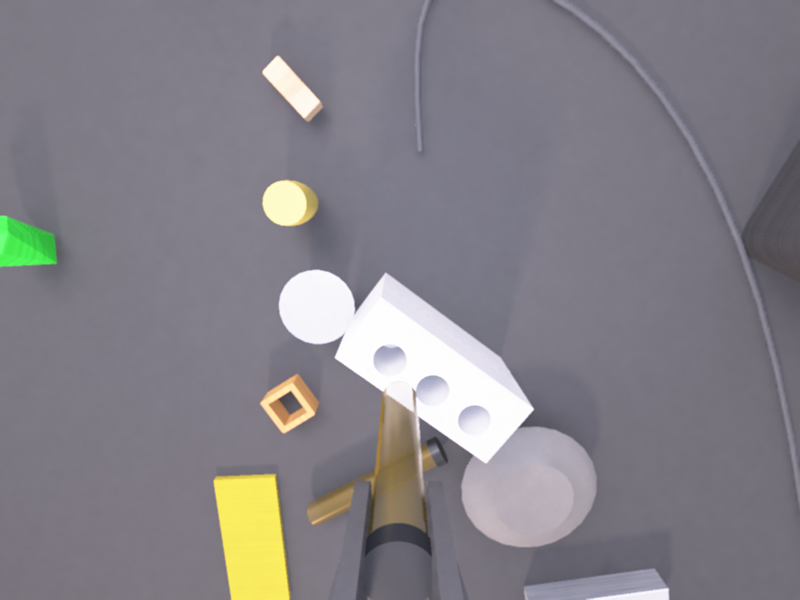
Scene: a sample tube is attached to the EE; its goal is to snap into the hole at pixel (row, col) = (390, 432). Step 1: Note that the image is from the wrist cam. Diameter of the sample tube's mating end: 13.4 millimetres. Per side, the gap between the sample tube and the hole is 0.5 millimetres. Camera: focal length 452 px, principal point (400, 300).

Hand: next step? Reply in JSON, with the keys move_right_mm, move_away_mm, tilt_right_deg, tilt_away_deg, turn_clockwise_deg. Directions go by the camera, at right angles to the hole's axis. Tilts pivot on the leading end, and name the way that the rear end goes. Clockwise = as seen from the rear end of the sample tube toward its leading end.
{"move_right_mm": 13.6, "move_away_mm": 4.2, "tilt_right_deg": 0, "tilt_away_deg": 0, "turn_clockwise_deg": 0}
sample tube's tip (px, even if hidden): (399, 395)
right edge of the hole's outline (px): (449, 389)
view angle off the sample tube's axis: 24°
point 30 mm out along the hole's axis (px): (438, 425)
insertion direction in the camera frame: [0.00, -0.21, 0.98]
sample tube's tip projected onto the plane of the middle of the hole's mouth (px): (399, 384)
